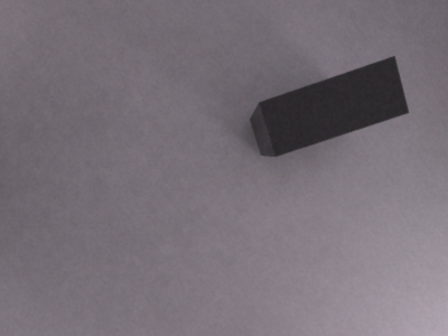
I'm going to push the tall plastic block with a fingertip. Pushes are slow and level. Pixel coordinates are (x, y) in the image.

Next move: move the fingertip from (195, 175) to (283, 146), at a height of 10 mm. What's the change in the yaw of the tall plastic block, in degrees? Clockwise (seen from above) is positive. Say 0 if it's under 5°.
-18
